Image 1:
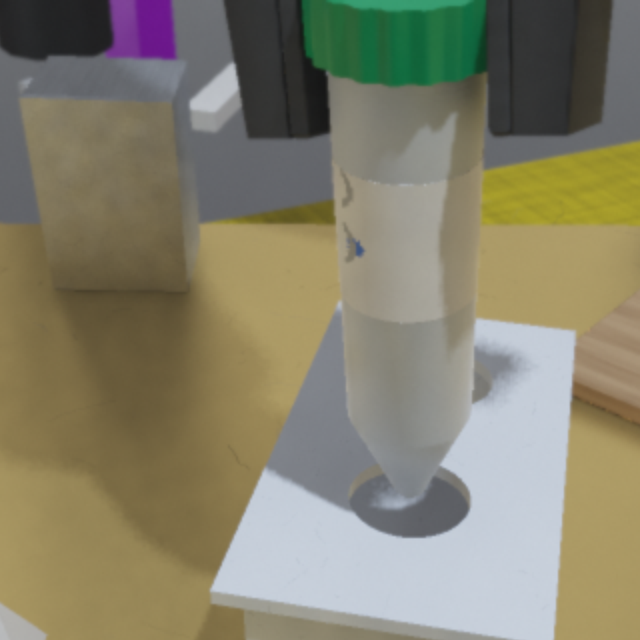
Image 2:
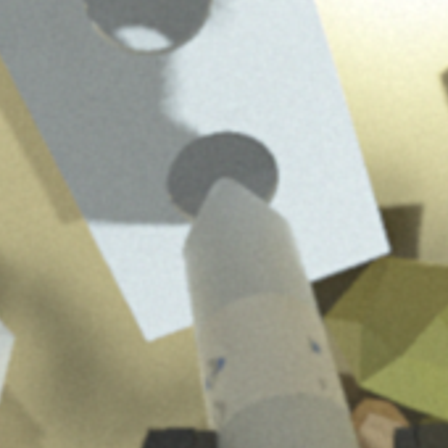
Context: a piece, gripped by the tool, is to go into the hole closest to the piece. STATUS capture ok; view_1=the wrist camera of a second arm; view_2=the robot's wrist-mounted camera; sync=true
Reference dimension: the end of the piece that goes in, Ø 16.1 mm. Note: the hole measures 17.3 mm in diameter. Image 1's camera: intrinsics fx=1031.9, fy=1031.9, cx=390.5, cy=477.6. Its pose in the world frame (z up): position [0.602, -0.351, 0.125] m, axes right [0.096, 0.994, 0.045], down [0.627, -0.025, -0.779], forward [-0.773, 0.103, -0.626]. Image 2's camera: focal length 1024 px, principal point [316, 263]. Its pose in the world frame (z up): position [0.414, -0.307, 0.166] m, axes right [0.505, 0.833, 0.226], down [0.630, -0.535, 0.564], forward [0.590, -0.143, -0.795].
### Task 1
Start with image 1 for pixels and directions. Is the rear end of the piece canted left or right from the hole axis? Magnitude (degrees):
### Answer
left, 3 degrees
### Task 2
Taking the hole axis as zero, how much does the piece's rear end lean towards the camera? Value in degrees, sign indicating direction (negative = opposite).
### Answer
4
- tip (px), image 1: [410, 487]
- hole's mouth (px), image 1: [410, 496]
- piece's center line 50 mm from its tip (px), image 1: [407, 147]
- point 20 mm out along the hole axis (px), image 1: [418, 377]
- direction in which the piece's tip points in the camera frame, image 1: [0.02, 0.73, 0.68]
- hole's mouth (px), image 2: [223, 181]
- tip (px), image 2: [225, 188]
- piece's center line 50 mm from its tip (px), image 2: [284, 443]
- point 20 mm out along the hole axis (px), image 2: [246, 254]
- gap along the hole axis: 1.8 mm
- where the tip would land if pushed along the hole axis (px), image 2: [223, 182]
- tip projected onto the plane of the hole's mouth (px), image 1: [409, 497]
